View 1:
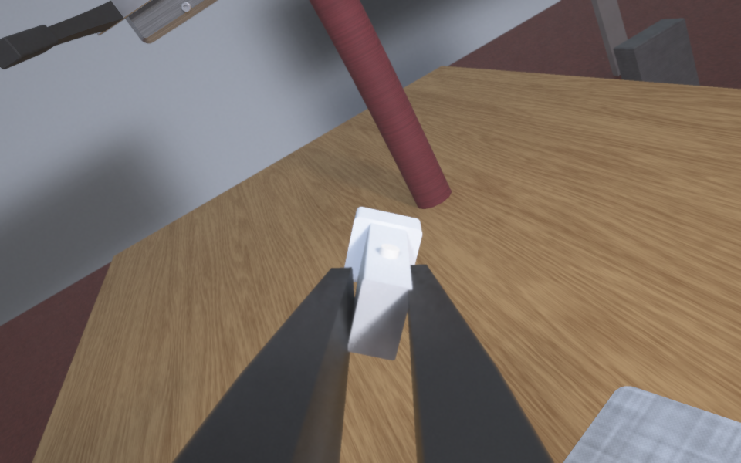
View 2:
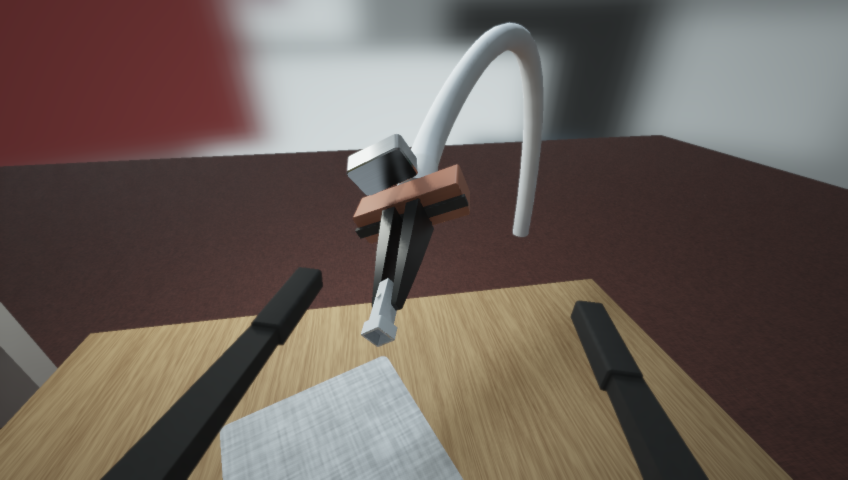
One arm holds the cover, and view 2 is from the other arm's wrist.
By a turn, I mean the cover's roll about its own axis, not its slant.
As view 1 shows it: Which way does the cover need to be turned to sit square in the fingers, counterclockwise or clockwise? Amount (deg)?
counterclockwise, 15.1 degrees
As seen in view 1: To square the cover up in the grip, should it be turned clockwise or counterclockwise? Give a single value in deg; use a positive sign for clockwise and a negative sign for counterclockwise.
-15.1
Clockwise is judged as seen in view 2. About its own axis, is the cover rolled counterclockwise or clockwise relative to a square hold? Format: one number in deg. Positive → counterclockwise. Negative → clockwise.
15.1
